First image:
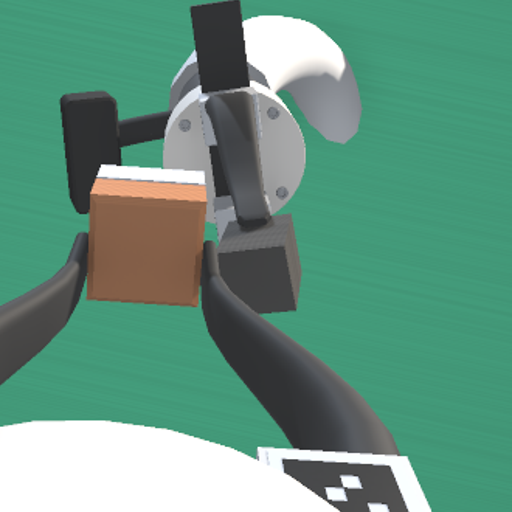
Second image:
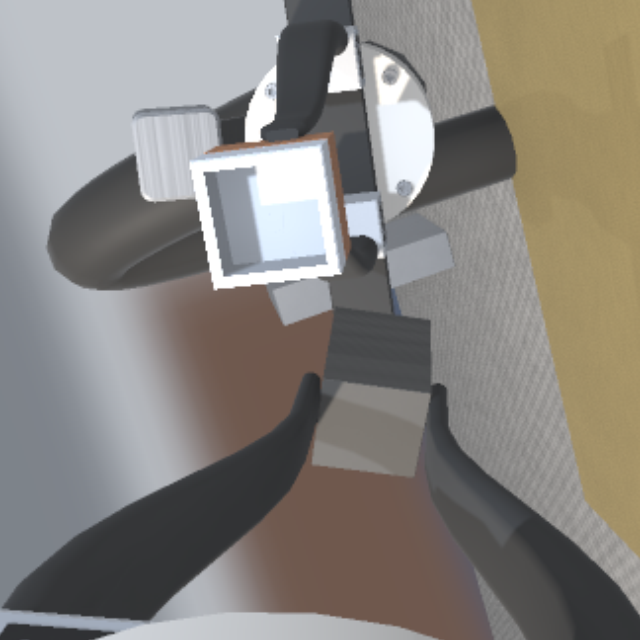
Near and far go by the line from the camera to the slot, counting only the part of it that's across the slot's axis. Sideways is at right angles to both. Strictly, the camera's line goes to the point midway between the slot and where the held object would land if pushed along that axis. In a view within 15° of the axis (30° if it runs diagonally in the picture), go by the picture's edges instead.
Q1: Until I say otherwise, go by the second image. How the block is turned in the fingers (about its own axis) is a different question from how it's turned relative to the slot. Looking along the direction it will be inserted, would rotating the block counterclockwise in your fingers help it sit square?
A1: Yes
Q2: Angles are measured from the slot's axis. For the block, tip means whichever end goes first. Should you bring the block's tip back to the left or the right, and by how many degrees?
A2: The right, 5°
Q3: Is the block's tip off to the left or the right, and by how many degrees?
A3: The left, 5°
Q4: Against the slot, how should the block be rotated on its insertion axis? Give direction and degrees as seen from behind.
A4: Anticlockwise 16°
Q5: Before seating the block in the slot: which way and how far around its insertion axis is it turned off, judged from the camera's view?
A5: clockwise 16°
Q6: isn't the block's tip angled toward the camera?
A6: yes
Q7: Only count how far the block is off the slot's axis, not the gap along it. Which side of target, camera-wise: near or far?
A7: Far.
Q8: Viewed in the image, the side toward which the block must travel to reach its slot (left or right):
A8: Left
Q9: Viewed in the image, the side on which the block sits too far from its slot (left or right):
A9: Right
